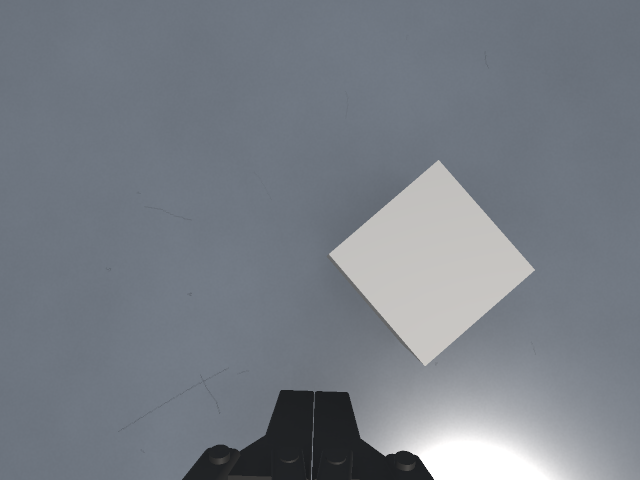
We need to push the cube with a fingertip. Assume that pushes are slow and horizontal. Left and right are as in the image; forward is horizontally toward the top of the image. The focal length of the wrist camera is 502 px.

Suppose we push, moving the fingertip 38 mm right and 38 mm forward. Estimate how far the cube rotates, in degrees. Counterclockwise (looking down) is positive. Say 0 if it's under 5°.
56
